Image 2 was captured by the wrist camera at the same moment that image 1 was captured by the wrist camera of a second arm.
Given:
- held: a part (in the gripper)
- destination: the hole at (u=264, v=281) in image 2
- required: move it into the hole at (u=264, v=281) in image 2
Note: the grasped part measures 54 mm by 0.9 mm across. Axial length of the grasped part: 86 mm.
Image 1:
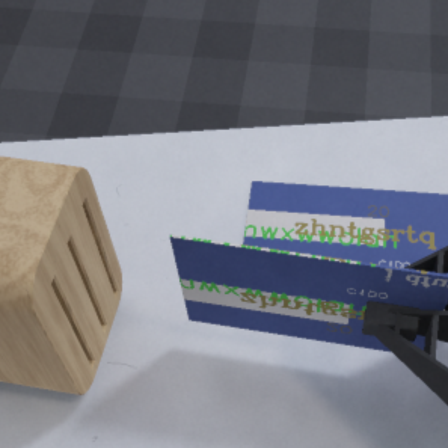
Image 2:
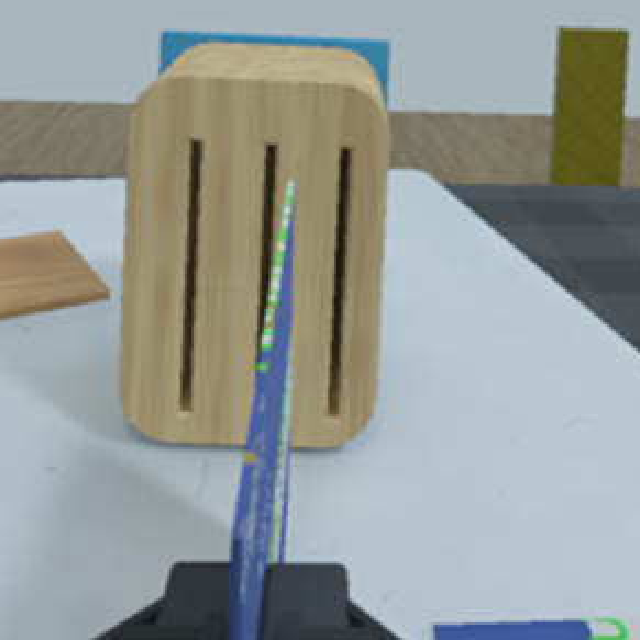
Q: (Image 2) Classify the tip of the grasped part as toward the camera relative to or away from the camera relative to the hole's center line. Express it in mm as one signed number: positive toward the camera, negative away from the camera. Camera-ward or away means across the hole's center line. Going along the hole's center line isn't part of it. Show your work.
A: Image 2: tip at (289, 339), hole at (264, 281)
Image 1: tip at (180, 281), hole at (89, 288)
Let g be the gap along the axis, d the offset away from image 2's camera, and s the offset to the right in image 2
s ≈ 5.9 mm
In image 2 it looks 8.3 mm out along the axis: 0.39 g + 0.92 d - 0.04 s = 8.3
In image 1 it looks 28.7 mm out along the axis: 0.94 g + 0.27 d + 0.19 s = 28.7
Solving: g = 30.4 mm, d = -3.6 mm
So: 3.6
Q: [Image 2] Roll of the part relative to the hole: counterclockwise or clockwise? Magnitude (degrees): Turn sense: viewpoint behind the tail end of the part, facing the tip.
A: counterclockwise, 2°
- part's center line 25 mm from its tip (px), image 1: (253, 292)
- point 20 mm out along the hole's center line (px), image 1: (146, 297)
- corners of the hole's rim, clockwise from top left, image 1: (70, 237), (106, 325), (104, 330), (68, 243)
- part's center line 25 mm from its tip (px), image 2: (280, 424)
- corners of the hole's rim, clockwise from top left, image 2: (264, 145), (276, 146), (264, 416), (252, 415)
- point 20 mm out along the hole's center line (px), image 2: (255, 327)
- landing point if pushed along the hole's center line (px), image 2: (296, 268)
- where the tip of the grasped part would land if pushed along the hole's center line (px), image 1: (93, 268)
